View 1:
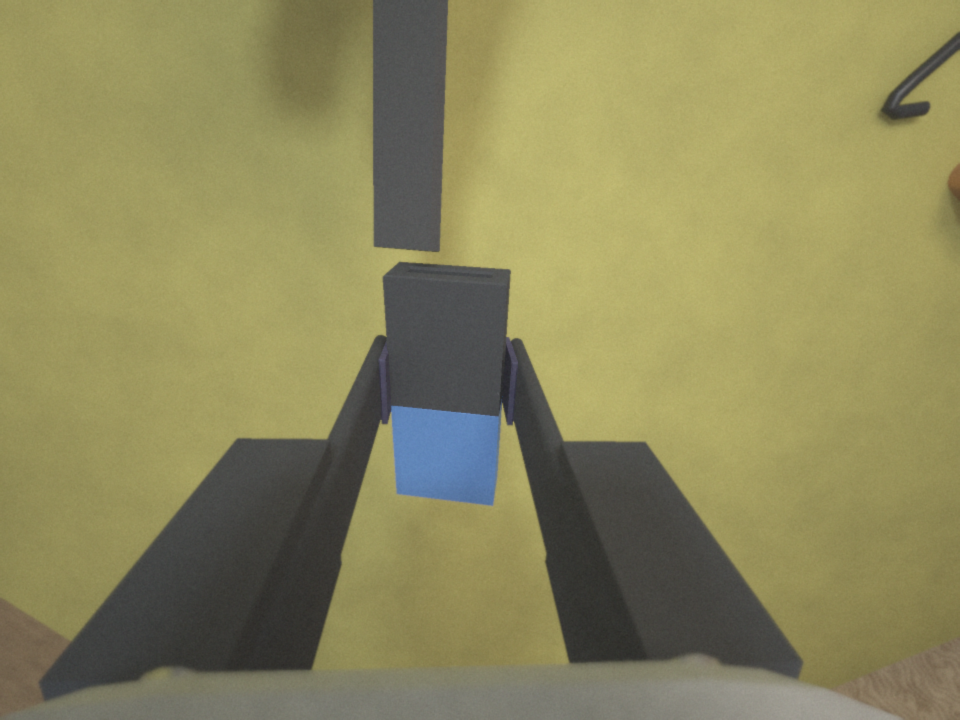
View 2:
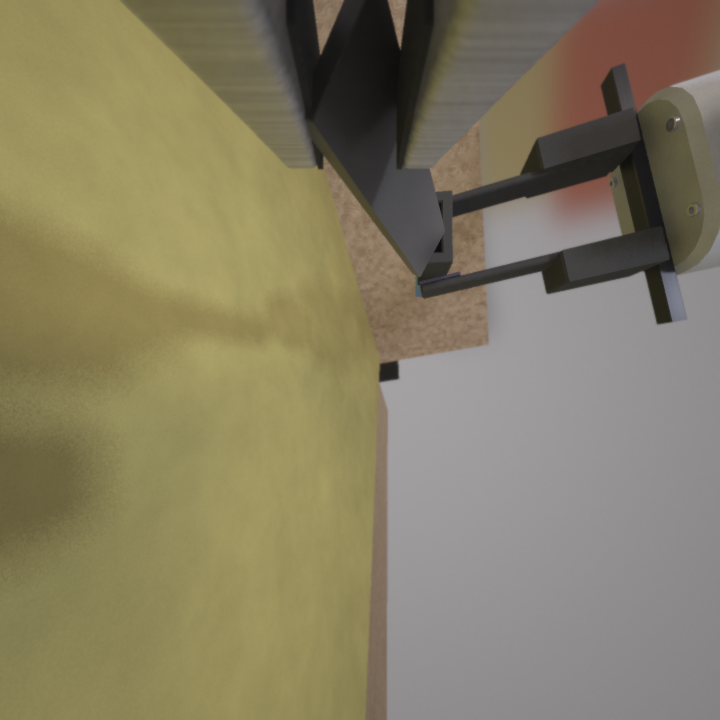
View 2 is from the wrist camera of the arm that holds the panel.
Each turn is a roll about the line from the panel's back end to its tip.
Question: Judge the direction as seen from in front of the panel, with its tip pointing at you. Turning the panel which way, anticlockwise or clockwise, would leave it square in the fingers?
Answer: Clockwise

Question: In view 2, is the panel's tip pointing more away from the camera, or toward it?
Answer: Away

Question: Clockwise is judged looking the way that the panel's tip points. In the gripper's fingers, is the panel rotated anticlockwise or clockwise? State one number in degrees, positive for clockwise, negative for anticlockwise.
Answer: 30
